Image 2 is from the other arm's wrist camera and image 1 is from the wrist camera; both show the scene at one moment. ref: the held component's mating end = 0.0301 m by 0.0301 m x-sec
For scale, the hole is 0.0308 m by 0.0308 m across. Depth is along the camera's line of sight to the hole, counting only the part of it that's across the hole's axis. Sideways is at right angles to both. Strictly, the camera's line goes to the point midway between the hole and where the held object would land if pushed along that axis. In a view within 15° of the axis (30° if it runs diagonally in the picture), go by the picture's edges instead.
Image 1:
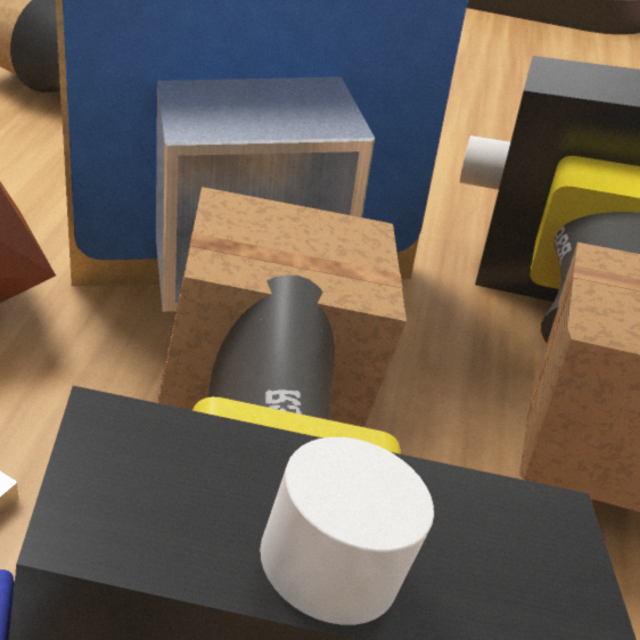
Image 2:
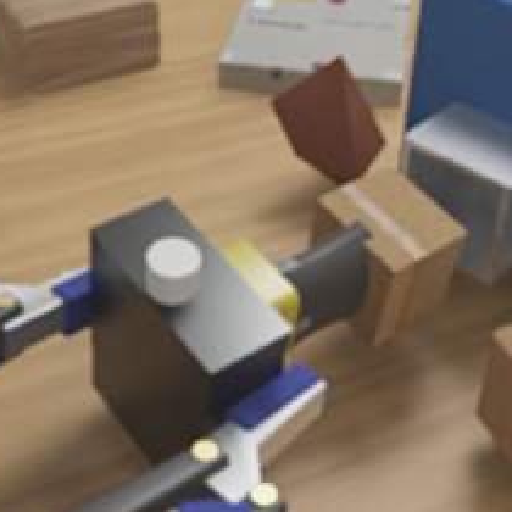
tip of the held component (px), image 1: (275, 278)
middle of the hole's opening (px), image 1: (262, 231)
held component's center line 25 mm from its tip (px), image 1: (270, 373)
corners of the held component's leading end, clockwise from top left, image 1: (206, 187), (385, 222), (337, 360), (177, 327)
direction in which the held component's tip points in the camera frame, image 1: [0.17, -0.57, 0.80]
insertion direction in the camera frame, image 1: [-0.01, -0.58, 0.81]
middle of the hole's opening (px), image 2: (446, 212)
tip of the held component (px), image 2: (417, 236)
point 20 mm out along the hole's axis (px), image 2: (406, 244)
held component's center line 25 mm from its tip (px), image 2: (350, 271)
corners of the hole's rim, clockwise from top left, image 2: (409, 146), (502, 190), (483, 276), (397, 231)
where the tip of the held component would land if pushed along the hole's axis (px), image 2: (447, 212)
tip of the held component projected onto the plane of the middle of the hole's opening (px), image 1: (262, 232)
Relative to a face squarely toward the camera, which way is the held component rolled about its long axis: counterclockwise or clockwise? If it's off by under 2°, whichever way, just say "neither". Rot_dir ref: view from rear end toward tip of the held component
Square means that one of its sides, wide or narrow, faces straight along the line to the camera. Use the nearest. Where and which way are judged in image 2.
counterclockwise
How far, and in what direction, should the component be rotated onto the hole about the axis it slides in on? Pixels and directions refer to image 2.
8.2 degrees counterclockwise
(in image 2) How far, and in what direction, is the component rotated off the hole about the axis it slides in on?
8.2 degrees clockwise
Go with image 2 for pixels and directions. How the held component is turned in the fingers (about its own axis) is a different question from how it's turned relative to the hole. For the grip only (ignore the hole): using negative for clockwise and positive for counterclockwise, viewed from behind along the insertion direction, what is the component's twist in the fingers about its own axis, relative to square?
-8.2°
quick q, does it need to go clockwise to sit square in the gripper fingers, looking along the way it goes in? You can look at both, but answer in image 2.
no
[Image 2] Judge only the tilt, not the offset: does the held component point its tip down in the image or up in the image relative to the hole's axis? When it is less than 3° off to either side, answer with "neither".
down
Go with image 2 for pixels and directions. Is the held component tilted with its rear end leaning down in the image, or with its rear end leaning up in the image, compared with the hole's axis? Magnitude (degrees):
up, 8.7°
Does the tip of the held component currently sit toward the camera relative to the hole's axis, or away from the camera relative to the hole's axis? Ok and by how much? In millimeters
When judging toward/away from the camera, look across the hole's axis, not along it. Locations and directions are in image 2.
away, 0.1 mm
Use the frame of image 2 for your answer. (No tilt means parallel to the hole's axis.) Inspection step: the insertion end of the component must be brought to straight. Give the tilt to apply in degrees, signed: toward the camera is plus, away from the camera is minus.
-5.6°
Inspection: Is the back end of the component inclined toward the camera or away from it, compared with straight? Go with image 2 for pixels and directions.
The back end is inclined 5.6° away from the camera.
